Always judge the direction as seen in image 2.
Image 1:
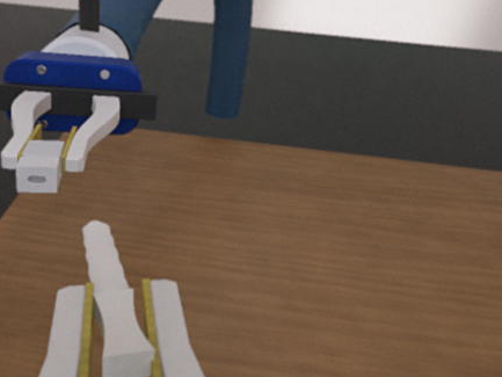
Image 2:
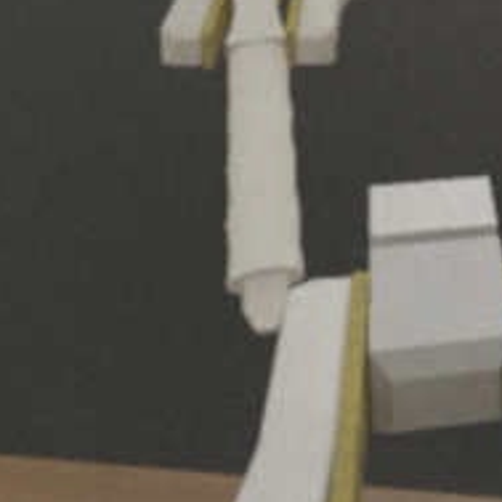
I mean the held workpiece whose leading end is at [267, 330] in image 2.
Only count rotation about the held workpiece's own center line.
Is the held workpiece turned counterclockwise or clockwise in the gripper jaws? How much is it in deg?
2.4 deg counterclockwise
